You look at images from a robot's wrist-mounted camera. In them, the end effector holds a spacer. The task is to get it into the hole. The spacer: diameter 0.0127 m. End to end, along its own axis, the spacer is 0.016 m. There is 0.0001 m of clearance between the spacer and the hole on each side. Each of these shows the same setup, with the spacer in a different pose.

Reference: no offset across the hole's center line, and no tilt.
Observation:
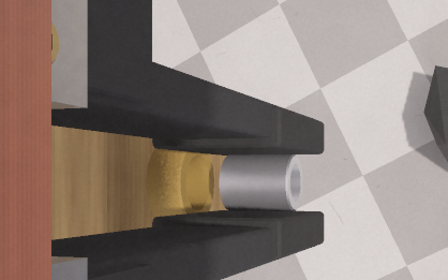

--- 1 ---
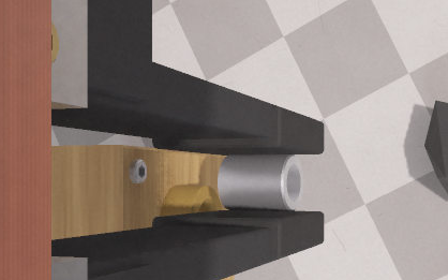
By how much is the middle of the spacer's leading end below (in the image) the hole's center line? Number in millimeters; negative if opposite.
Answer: -10
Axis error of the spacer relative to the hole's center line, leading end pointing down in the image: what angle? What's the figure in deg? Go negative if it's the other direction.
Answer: 0
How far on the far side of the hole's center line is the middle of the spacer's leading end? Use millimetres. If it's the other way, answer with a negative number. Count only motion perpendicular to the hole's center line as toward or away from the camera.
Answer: -6
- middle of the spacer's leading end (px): [230, 182]
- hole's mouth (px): [208, 225]
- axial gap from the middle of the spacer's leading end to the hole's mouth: 8 mm

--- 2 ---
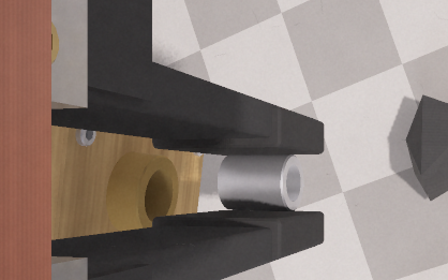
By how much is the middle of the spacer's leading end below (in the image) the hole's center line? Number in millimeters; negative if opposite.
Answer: -5
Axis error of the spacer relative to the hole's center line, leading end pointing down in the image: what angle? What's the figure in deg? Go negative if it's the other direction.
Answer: +6
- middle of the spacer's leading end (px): [231, 182]
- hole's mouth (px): [159, 195]
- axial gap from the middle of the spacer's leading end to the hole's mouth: 18 mm

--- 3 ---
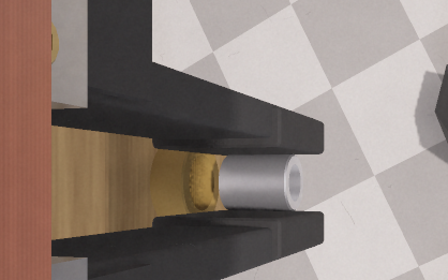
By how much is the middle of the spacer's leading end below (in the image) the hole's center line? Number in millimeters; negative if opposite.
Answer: 0
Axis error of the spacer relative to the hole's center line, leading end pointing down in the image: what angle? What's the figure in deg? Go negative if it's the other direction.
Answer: 0
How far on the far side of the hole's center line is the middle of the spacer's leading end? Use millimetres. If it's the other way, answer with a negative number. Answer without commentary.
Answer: 0
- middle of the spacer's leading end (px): [230, 182]
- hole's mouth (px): [202, 182]
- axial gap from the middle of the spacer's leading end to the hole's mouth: 7 mm

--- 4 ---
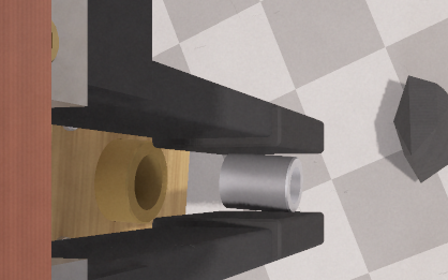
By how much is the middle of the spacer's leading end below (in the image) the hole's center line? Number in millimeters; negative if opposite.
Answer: -2
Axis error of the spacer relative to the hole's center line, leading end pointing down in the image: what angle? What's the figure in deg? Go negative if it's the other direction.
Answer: 0
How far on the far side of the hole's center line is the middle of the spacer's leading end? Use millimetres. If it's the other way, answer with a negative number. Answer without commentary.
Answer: +3
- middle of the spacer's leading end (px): [230, 180]
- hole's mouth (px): [148, 182]
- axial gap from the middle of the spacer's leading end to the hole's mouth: 19 mm

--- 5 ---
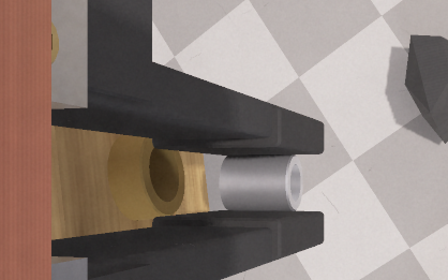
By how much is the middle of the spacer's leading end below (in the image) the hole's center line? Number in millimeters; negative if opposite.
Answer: +4
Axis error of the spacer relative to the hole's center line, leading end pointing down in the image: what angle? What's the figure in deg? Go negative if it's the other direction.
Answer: -7
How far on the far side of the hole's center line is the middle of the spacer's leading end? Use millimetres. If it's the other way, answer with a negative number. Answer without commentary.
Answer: +9
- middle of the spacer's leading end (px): [230, 182]
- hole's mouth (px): [164, 172]
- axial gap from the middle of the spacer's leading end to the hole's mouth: 11 mm

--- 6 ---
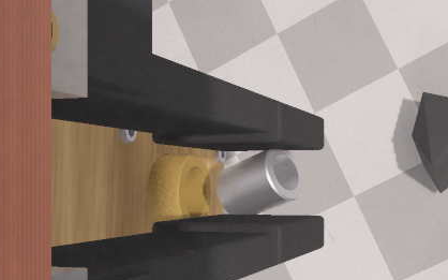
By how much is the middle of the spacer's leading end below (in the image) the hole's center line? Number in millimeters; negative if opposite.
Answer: 0
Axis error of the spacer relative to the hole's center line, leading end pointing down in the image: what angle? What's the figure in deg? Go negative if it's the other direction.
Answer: +17
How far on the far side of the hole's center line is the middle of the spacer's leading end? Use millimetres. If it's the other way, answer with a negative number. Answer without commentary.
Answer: -6
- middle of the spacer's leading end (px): [236, 192]
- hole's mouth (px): [195, 192]
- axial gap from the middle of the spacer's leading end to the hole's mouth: 13 mm

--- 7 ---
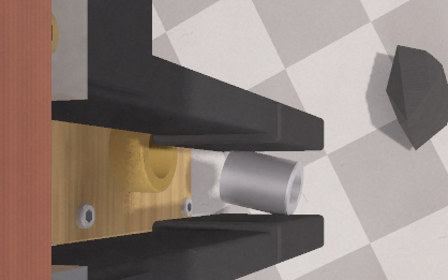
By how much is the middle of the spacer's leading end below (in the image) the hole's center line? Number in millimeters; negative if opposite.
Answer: +6
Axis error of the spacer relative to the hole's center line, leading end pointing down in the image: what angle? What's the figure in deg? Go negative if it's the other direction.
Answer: -12
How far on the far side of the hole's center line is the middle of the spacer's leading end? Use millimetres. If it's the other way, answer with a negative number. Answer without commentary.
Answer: 0
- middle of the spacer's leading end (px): [230, 175]
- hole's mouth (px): [161, 150]
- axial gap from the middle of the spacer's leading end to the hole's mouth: 17 mm
